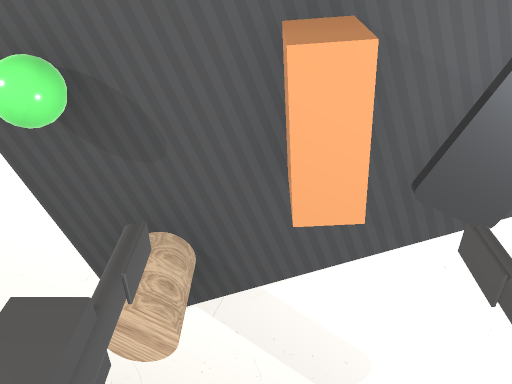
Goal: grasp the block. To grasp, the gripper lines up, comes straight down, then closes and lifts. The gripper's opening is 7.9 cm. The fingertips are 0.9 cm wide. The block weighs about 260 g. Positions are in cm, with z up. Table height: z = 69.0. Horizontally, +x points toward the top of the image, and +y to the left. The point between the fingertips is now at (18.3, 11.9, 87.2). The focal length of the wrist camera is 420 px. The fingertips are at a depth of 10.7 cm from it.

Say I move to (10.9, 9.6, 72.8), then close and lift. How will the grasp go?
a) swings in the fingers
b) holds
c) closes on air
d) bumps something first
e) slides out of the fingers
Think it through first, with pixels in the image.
Open fingertips: (254, 189) and (378, 189)
Their height above the table: 3.8 cm
Way in: clear.
The fingers overlap it by 2.5 cm from their tips.
Width at the pads: 4.2 cm
Once gripped, the pads press on it head-on.
Weight: about 260 g
Center of mass: (323, 122), 4.3 cm horizontally from the middle of where it's gripped
The pads can hold that.
Answer: b

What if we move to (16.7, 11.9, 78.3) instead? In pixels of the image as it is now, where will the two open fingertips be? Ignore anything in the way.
(200, 143) and (374, 143)

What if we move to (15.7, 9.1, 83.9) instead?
(258, 236) and (484, 237)

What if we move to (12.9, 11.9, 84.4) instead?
(185, 302) and (395, 304)

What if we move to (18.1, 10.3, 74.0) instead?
(239, 84) and (391, 83)

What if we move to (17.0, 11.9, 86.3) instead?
(162, 251) and (437, 252)
